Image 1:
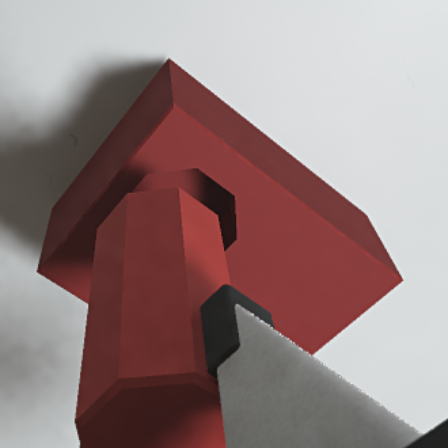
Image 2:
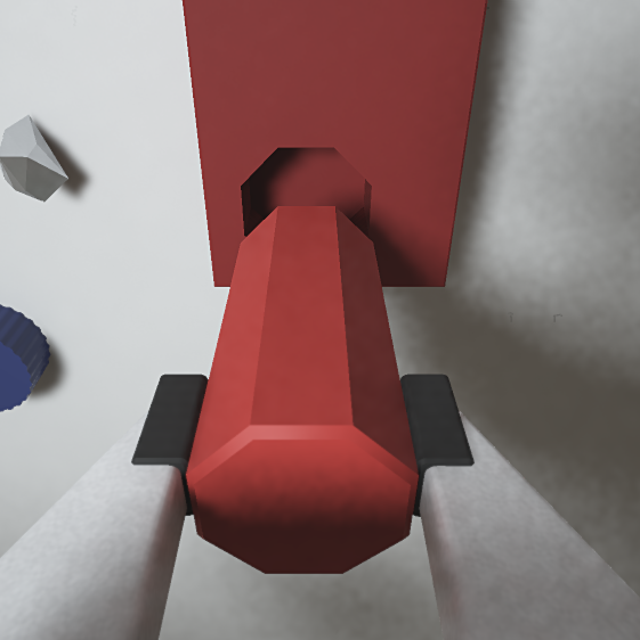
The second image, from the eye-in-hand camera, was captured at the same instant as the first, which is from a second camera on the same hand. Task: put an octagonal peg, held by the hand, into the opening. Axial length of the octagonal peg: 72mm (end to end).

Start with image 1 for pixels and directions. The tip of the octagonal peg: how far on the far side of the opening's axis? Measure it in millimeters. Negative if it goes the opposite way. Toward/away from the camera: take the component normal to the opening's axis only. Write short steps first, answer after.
Image 1: tip at (159, 241), opening at (177, 224)
Image 2: tip at (307, 264), opening at (306, 211)
Let g be the gap along the axis, d the offset away from image 1's camera, and s the offset to the right in image 1
s ≈ -5.1 mm
In image 1 it looks 3.9 mm out along the axis: 0.48 g + 0.88 d + 0.02 s = 3.9
In image 2 it looks 12.6 mm out along the axis: 0.39 g - 0.64 d - 0.66 s = 12.6
Solving: g = 16.4 mm, d = -4.4 mm
Answer: -4.4
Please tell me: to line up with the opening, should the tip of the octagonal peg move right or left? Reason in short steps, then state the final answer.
Tip at (159, 241), opening at (177, 224)
Gap along the axis ≈ 16.4 mm
Pushed straight in, it lands at (158, 212)
Its miss has a component of 18.3 px left
Scale that way ≈ 3.56 px/mm
Offset = 18.3 / 3.56 = 5.1 mm
Answer: right
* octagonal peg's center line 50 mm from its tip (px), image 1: (163, 365)
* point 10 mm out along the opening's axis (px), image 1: (178, 242)
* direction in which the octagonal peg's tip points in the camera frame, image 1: [0.05, -0.58, 0.82]
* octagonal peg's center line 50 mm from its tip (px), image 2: (304, 405)
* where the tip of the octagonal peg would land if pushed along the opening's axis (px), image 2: (307, 235)
